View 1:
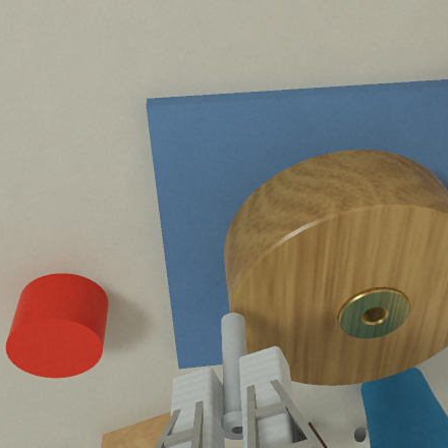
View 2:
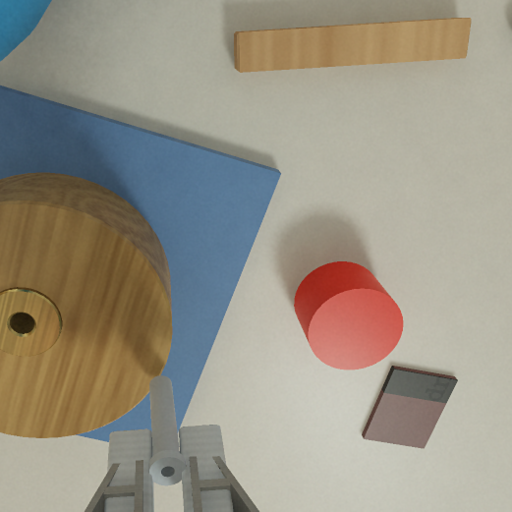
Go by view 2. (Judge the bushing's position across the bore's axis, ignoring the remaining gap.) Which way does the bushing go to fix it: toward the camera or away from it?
Toward the camera, 10 mm.

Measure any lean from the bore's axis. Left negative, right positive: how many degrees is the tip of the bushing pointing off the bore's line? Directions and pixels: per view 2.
-3°

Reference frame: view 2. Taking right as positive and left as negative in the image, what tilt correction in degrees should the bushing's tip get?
3°

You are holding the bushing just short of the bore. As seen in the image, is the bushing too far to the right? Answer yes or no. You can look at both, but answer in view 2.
Yes
